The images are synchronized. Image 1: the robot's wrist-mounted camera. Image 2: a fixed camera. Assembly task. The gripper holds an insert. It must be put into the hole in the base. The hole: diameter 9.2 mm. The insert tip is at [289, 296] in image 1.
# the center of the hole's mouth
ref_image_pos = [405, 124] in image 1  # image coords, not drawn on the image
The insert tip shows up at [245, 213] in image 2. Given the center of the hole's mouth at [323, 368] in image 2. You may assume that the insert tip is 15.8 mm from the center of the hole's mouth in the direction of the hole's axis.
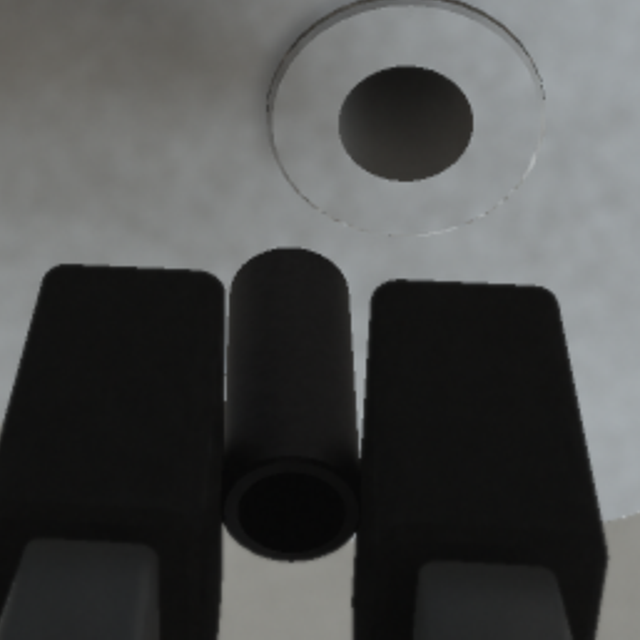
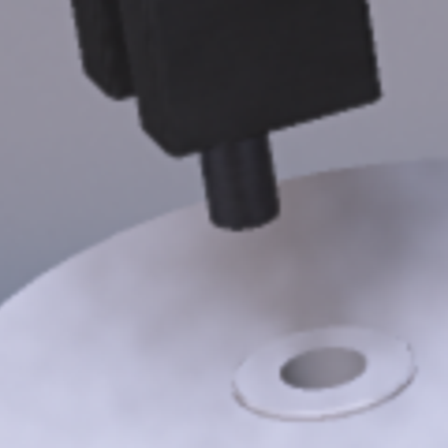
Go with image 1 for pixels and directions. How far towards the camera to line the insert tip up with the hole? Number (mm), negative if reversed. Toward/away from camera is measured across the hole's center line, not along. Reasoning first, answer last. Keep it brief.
Image 1: tip at [289, 296], hole at [405, 124]
Image 2: tip at [245, 213], hole at [323, 368]
Let g be the gap along the axis, d the offset away from image 1's camera, and s the offset to the right in image 1
s ≈ -7.6 mm
In image 1 it looks 10.0 mm out along the axis: 0.51 g + 0.86 d + 0.06 s = 10.0
In image 2 it looks 16.8 mm out along the axis: 0.89 g - 0.17 d - 0.43 s = 16.8
Solving: g = 15.7 mm, d = 2.8 mm
=> 2.8

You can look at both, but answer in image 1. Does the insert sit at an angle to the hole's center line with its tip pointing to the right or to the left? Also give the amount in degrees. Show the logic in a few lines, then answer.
Tip at [289, 296]
10 mm back along its center line: [290, 406]
If it were straight, that would be at [284, 405]
The difference has a component of 6.0 px to the right
At about 18.03 px/mm, that's 6.0 / 18.03 = 0.3 mm
Its tail end leans asin(0.3 / 10) = 2° that way, so its tip points to the left
=> 2 deg left

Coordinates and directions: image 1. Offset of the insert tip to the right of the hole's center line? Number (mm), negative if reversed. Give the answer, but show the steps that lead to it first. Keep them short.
Tip at [289, 296], hole at [405, 124]
Gap along the axis ≈ 15.8 mm
Pushed straight in, it lands at [295, 159]
Its miss has a component of 110.4 px to the left
Scale that way ≈ 14.55 px/mm
Offset = 110.4 / 14.55 = 7.6 mm
=> -7.6

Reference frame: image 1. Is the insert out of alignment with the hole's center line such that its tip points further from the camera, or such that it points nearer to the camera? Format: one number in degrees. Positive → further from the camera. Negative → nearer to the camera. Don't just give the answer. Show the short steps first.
Tip at [289, 296]
10 mm back along its center line: [290, 406]
If it were straight, that would be at [284, 405]
The difference has a component of 0.8 px further from the camera
At about 14.07 px/mm, that's 0.8 / 14.07 = 0.1 mm
Its tail end leans asin(0.1 / 10) = 1° that way, so its tip points nearer to the camera
=> -1
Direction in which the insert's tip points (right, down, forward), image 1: [0.04, -0.47, 0.88]
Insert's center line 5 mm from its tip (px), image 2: [238, 170]
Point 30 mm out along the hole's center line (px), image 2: [279, 104]
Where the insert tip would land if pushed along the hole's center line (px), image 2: [268, 349]
